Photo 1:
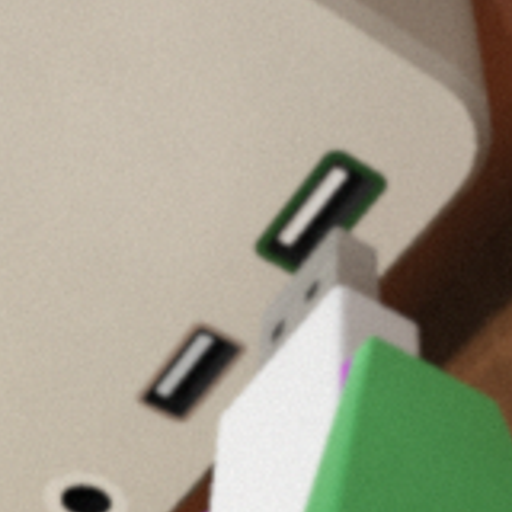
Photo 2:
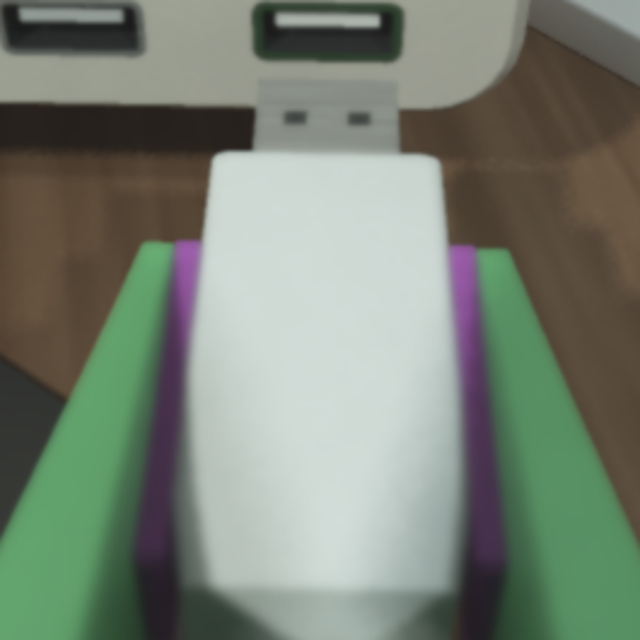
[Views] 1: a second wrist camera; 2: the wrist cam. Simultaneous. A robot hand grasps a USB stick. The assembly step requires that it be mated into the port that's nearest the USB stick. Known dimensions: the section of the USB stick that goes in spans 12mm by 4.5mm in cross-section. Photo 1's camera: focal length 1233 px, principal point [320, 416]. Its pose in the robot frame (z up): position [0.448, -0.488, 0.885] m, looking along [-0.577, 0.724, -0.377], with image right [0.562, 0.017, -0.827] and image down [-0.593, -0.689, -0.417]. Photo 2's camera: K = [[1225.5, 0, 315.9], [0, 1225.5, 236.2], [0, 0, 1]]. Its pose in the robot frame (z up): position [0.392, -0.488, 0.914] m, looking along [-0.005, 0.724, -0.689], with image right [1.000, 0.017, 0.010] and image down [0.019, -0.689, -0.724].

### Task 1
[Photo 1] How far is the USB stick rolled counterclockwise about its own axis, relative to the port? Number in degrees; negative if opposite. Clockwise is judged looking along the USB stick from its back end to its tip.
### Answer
0
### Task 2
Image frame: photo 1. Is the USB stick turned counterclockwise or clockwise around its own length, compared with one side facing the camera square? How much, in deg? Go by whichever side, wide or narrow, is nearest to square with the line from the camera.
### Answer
33° clockwise
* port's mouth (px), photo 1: [319, 216]
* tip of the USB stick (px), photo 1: [318, 282]
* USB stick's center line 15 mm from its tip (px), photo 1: [314, 398]
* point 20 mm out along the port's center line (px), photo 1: [315, 355]
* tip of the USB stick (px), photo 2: [327, 98]
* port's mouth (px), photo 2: [327, 32]
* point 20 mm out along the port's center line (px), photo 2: [325, 170]
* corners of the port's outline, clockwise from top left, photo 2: [262, 9], [394, 12], [391, 54], [263, 52]
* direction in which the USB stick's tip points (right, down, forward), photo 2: [0.02, -0.69, 0.72]
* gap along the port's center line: 10.1 mm
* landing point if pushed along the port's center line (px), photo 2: [328, 33]
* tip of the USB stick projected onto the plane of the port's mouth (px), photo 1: [320, 216]
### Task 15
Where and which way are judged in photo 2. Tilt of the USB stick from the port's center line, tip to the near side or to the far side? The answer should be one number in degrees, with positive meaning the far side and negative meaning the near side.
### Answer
0
